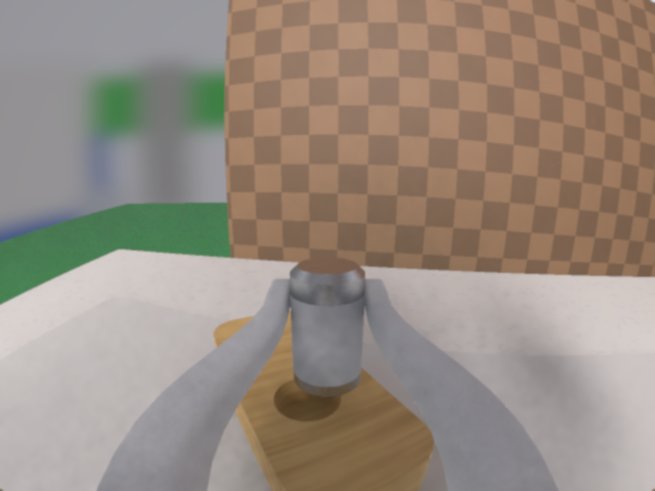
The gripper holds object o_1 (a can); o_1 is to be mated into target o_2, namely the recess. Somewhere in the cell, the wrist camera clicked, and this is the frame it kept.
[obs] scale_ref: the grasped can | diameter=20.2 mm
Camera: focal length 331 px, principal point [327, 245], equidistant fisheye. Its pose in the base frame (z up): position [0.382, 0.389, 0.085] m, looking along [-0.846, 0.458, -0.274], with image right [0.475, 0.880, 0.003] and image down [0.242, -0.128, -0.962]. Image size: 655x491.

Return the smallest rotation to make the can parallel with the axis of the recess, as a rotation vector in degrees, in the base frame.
[2, 3, 0]
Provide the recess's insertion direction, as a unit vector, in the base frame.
[0.00, 0.00, -1.00]
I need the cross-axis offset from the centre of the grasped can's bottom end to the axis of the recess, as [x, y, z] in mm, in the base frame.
[-3.3, -5.4, 0.0]
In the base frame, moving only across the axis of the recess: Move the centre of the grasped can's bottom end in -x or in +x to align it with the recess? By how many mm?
3.3 mm -x
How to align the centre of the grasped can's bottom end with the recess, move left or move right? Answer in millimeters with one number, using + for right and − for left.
-6.3
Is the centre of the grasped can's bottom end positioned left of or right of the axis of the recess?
right
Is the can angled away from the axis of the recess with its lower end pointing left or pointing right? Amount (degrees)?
0°
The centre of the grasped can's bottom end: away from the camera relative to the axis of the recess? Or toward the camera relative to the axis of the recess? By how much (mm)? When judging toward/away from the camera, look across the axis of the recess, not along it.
0.5 mm toward
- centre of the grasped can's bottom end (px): [327, 381]
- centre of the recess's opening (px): [307, 398]
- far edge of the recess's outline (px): [307, 377]
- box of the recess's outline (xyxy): [273, 377, 340, 421]
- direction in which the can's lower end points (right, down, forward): [0.00, 0.98, 0.22]
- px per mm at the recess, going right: 3.1
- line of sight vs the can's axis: 54°
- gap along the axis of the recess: 7.3 mm
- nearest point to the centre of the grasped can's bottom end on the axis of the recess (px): [306, 380]
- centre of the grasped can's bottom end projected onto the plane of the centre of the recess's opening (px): [327, 398]
